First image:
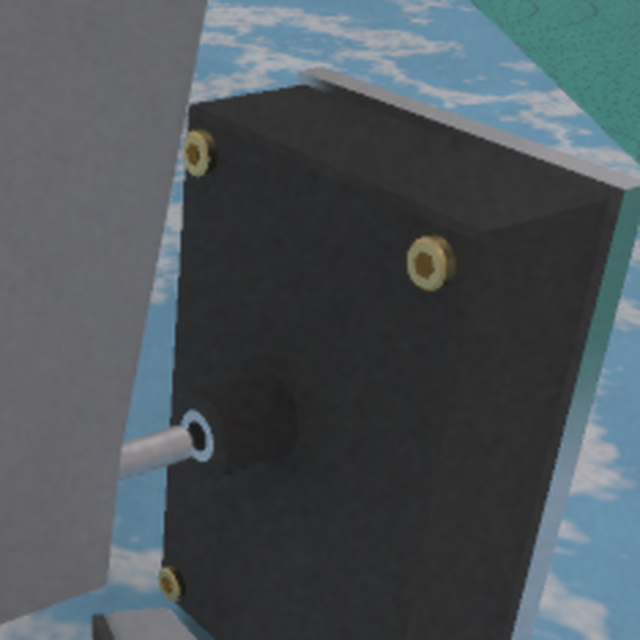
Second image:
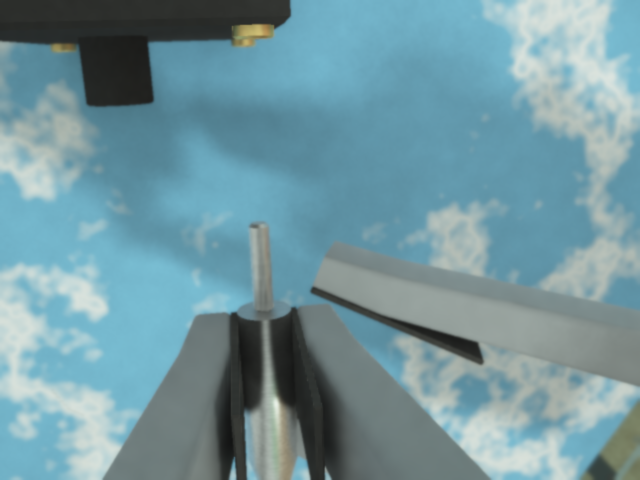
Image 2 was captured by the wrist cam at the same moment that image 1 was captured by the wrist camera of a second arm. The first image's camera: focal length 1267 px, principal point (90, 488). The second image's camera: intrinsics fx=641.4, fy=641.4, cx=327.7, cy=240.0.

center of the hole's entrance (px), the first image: (197, 436)
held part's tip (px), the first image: (186, 440)
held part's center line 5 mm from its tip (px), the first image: (150, 452)
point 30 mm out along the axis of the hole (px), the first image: (16, 493)
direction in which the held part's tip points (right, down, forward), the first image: [0.85, -0.28, 0.45]
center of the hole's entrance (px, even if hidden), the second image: (120, 104)
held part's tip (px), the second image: (258, 222)
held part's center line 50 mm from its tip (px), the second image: (272, 448)
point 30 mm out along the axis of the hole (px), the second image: (137, 243)
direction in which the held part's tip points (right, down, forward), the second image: [-0.03, -0.96, -0.28]
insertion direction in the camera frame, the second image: [-0.03, -0.96, -0.28]
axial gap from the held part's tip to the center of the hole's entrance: 22.1 mm
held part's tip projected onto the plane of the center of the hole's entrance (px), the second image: (251, 105)
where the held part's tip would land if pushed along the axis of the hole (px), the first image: (334, 393)

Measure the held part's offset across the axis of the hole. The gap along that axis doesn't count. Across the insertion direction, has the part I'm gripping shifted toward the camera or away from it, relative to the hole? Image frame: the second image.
It has shifted toward the camera.

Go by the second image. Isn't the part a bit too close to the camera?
Yes

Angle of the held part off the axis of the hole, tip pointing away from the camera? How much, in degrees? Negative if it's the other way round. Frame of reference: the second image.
0.0
